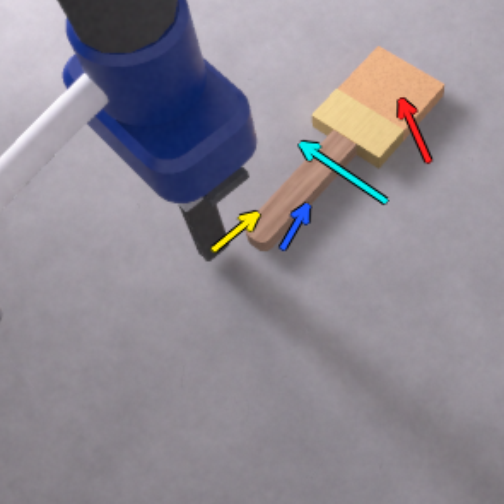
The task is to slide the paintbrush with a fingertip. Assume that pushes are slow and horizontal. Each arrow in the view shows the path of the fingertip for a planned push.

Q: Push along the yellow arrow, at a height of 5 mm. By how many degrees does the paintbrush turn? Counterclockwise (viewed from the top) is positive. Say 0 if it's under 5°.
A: 0
